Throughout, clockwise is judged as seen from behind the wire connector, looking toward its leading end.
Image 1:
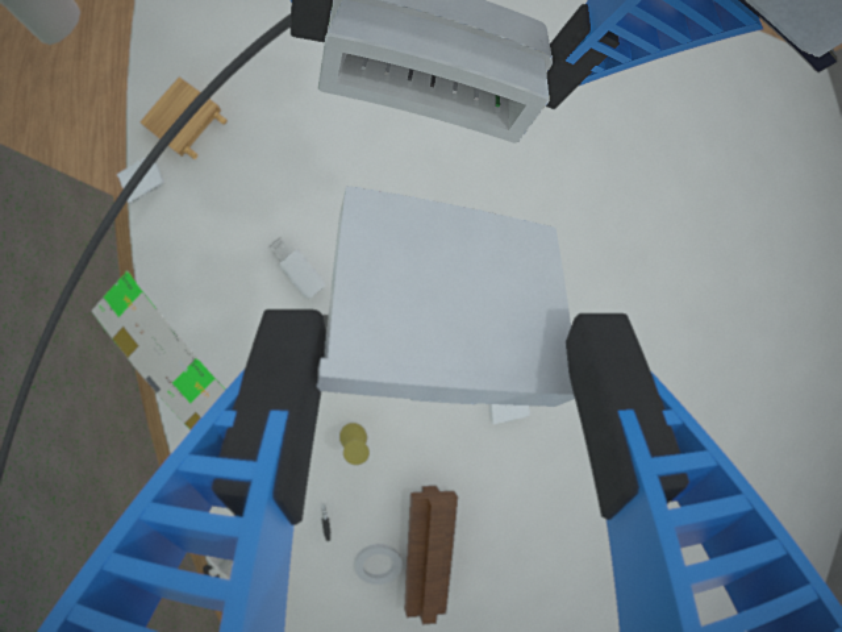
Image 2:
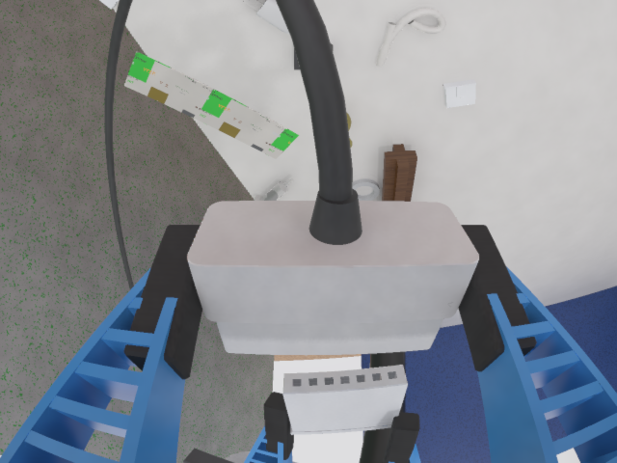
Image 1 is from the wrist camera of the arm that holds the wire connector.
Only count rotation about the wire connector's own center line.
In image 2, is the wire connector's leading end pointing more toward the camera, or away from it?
toward
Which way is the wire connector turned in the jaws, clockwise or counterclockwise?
clockwise
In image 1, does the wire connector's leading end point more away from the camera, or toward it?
away
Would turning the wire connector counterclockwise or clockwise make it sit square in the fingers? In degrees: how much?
15.5° counterclockwise
